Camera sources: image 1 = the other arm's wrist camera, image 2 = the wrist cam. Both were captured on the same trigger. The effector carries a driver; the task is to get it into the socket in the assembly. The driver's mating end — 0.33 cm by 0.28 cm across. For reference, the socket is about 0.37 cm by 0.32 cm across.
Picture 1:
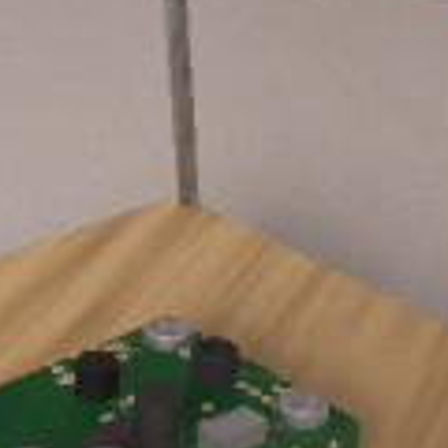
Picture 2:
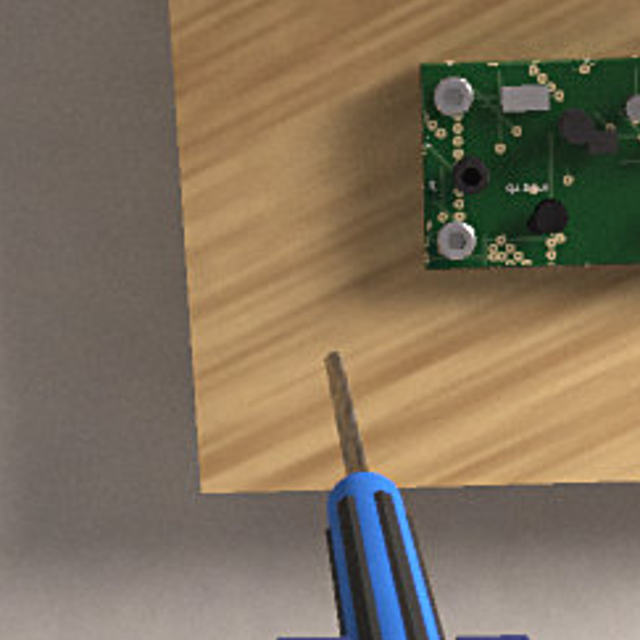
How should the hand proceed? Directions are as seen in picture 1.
Swing the driver's rear end 7° to the right, pivoting on its tip. Shift the driver 5 mm to the right and 40 mm nearer to the camera. Then push it straight in.
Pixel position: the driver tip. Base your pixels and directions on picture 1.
[189, 204]
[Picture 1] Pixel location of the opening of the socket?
[215, 346]
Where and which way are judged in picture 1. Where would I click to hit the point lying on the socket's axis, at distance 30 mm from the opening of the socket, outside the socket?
[230, 136]
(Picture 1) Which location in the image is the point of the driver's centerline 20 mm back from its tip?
[181, 82]
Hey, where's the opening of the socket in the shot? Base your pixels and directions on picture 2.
[471, 177]
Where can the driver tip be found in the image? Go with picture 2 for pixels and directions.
[333, 359]
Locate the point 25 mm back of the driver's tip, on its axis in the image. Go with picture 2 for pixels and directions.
[343, 405]
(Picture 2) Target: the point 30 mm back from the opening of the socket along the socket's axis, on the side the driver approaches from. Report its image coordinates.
[480, 200]
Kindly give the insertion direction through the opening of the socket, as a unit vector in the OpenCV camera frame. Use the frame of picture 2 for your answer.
[-0.01, -0.25, 0.97]
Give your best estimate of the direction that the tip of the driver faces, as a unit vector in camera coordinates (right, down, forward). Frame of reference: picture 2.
[-0.11, -0.31, 0.94]
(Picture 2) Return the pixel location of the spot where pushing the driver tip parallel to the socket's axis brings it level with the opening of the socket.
[333, 356]
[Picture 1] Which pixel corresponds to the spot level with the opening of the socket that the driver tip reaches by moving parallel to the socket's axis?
[188, 215]
